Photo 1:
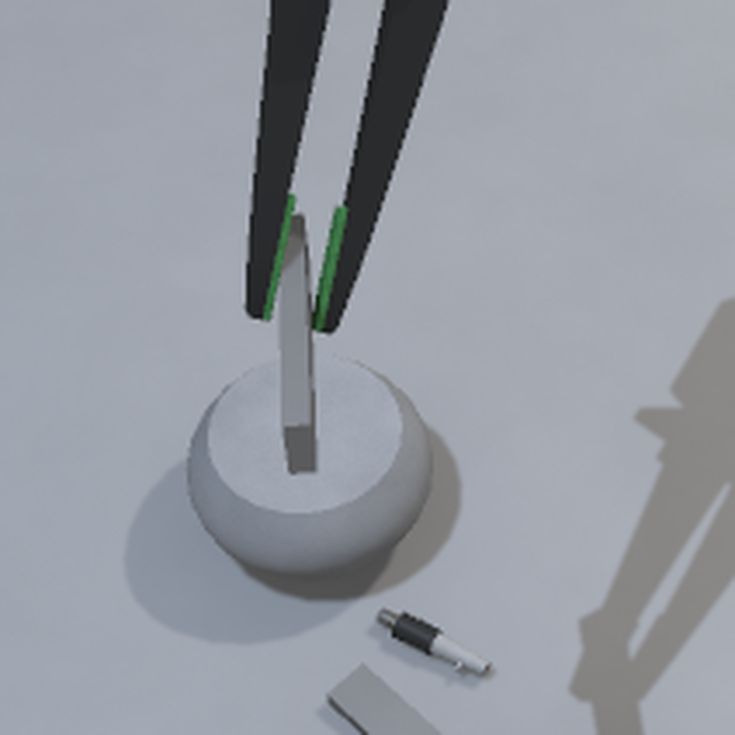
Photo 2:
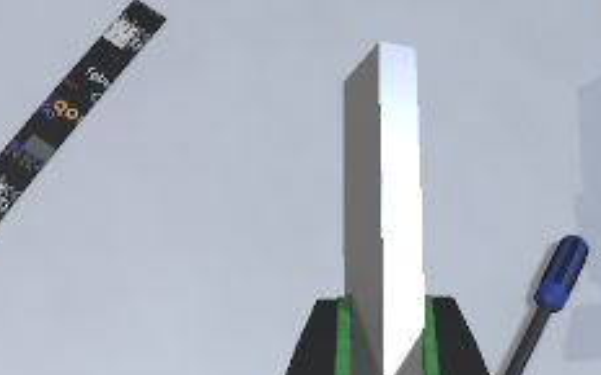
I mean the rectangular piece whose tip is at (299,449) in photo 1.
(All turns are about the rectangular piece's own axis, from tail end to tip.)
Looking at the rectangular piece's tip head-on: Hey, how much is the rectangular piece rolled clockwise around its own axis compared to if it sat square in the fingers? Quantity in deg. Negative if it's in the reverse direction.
-23
